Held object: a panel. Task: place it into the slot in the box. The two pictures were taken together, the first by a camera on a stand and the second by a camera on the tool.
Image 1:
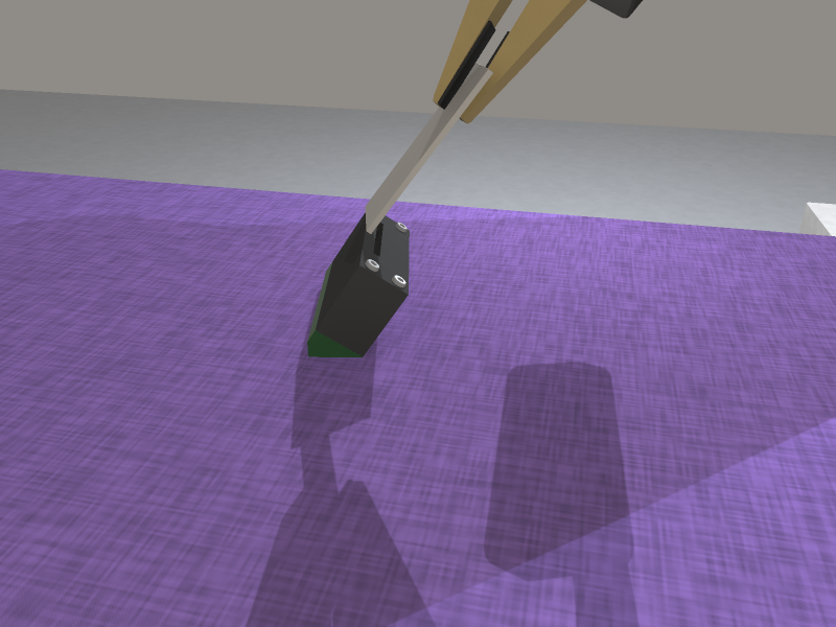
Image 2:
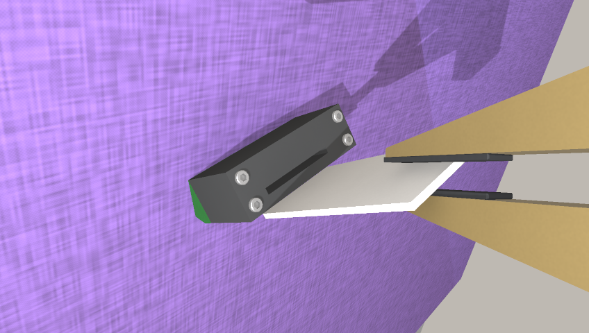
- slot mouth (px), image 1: [378, 237]
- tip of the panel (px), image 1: [367, 219]
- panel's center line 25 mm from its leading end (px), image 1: [398, 178]
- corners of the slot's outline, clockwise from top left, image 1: [377, 220], [383, 224], [379, 257], [373, 253]
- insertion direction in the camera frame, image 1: [-0.55, 0.75, 0.37]
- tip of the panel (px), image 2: [297, 191]
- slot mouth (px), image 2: [298, 169]
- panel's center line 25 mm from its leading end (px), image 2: [329, 186]
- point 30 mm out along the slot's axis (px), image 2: [342, 161]
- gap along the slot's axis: 0.21 cm
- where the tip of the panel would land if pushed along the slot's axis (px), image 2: [294, 191]
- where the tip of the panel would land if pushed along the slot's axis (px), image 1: [365, 223]
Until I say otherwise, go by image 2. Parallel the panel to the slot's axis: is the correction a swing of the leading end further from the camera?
no
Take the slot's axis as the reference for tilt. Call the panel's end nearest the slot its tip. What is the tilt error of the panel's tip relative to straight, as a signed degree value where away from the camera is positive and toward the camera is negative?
+6°
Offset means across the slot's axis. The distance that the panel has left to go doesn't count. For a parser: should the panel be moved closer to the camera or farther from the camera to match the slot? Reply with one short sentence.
It should be moved farther from the camera.
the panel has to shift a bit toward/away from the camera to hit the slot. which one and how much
away, 4.3 mm
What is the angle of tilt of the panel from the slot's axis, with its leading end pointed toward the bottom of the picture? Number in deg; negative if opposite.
2
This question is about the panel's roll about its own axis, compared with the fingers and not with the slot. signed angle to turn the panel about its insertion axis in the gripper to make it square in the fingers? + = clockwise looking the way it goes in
+31°
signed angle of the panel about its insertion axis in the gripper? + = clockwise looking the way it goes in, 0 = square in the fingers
-31°
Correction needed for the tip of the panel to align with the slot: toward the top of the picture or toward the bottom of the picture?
up
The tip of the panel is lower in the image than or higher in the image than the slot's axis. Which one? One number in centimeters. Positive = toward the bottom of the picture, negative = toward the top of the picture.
1.04
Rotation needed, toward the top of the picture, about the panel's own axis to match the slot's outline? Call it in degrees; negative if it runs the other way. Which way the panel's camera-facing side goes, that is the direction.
1
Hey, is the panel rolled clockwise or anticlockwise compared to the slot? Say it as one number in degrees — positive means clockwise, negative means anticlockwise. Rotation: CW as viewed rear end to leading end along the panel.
-1
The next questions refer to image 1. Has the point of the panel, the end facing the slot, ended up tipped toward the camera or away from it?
Toward the camera
